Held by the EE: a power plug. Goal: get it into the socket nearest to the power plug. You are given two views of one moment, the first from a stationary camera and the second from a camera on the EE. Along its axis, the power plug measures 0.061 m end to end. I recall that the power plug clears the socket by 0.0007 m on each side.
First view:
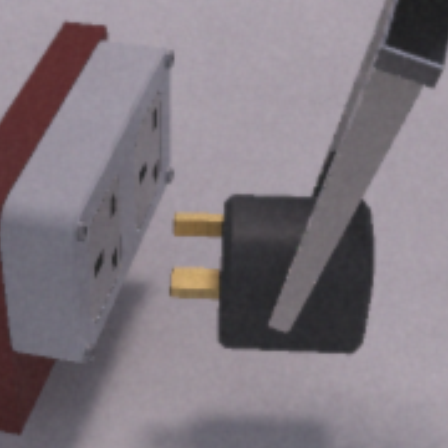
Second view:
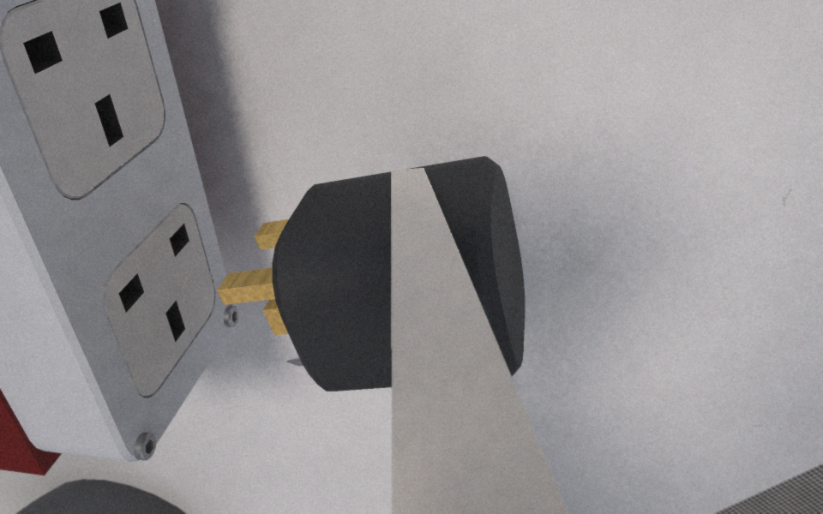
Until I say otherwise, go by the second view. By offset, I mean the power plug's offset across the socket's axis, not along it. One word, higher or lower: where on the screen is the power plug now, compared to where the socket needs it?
higher
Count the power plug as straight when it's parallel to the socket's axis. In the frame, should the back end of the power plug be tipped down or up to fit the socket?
down
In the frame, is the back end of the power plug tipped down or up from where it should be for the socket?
up
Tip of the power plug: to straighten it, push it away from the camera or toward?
Toward
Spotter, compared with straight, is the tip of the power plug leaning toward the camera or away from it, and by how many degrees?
Away from the camera, 6.6°
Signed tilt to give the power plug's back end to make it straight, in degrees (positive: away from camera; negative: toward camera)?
+6.6°
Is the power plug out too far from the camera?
Yes
